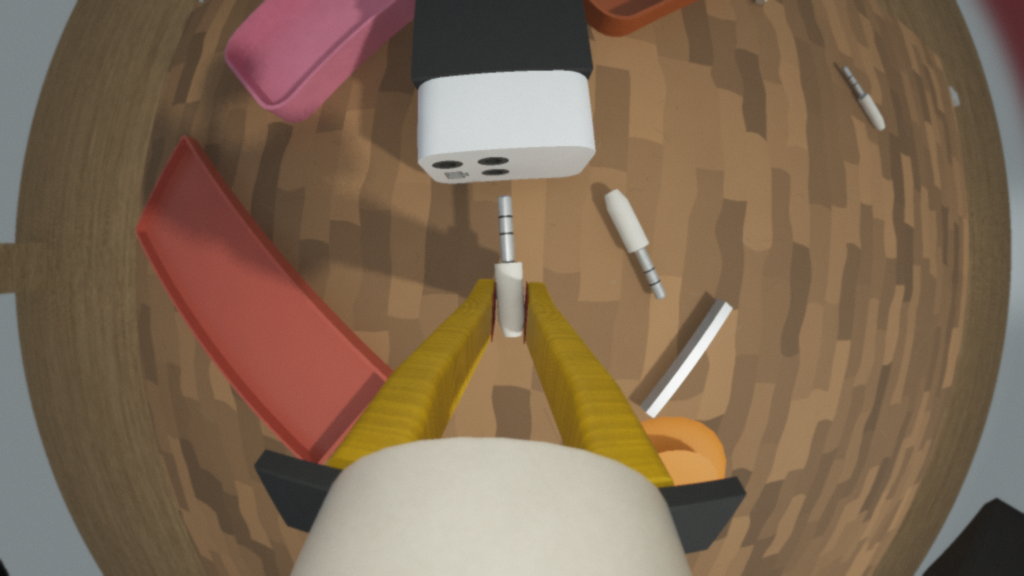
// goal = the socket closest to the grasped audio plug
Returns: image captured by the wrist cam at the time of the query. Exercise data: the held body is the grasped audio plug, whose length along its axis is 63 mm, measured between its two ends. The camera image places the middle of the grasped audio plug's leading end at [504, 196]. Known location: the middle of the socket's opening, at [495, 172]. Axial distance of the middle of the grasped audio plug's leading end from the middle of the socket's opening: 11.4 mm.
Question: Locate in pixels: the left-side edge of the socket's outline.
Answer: [487, 172]
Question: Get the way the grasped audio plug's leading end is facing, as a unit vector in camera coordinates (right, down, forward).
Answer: [-0.06, -1.00, -0.05]
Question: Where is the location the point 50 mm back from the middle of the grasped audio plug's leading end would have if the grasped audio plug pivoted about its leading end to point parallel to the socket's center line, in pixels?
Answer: [510, 307]
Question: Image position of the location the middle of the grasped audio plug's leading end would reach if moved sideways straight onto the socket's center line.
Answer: [496, 196]
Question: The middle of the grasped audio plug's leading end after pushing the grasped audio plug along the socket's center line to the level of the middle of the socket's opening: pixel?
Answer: [503, 171]
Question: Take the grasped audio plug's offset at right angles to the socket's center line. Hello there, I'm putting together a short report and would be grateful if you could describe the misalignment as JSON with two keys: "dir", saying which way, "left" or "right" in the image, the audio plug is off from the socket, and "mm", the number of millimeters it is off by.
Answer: {"dir": "right", "mm": 3}
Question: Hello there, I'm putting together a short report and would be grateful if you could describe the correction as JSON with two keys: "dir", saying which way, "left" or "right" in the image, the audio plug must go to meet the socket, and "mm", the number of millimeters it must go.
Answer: {"dir": "left", "mm": 3}
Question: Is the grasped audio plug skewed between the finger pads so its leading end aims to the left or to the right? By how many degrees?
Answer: left, 7 degrees
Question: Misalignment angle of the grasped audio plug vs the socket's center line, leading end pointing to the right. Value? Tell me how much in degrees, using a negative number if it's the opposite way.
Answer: 0
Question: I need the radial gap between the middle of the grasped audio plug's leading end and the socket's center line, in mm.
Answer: 3 mm
